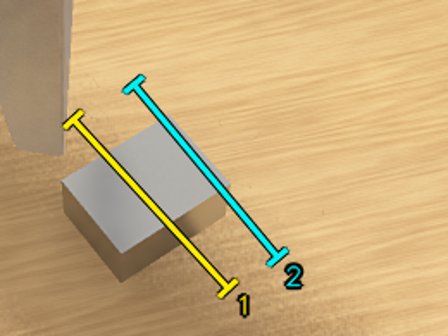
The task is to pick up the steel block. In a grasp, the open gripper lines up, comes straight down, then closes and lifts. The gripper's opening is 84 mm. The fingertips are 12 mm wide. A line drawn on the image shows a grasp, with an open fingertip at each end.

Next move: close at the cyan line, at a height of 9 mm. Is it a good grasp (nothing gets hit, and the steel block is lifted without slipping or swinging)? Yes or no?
Yes
